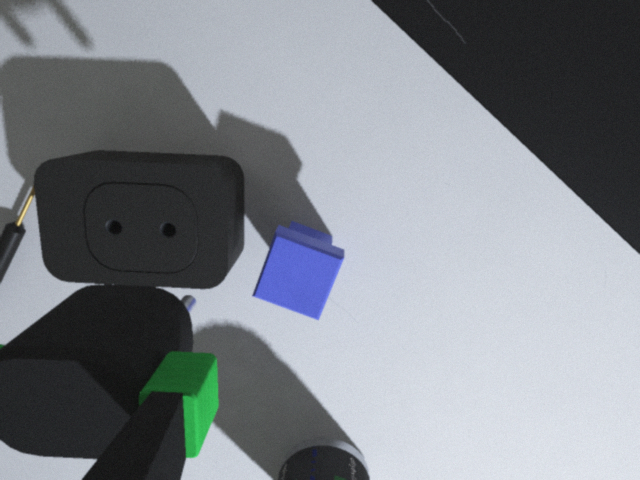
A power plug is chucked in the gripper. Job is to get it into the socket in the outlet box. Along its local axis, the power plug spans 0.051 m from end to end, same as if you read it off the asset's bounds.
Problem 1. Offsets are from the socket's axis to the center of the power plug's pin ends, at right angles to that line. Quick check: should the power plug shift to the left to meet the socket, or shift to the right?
It should shift to the left.
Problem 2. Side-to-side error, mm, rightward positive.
16.9 mm
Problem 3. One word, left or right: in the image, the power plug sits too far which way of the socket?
right
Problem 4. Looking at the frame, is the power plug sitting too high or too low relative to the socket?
Too low
